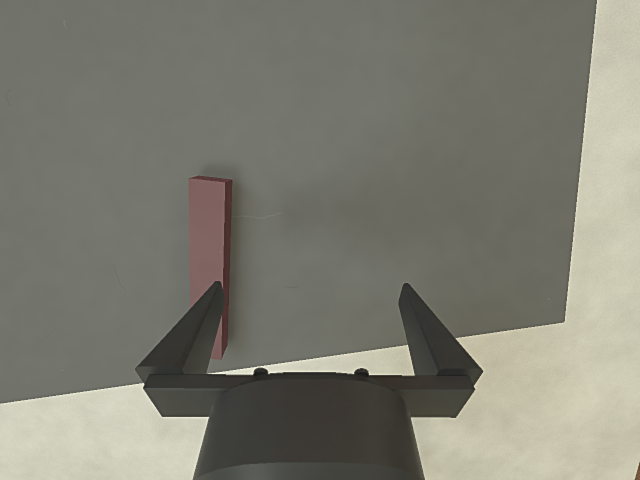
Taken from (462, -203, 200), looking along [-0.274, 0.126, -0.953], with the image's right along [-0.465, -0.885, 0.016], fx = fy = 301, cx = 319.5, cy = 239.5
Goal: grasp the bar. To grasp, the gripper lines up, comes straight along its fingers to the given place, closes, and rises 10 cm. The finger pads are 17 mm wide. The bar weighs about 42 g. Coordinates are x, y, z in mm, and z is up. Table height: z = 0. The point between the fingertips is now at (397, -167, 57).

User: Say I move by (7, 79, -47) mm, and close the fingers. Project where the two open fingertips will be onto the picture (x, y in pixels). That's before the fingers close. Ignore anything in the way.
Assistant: (142, 299) and (276, 300)

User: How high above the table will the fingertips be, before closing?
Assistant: 10 mm

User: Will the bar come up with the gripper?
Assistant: Yes.

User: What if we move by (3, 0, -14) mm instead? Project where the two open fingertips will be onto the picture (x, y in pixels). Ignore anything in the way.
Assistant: (227, 275) and (391, 277)
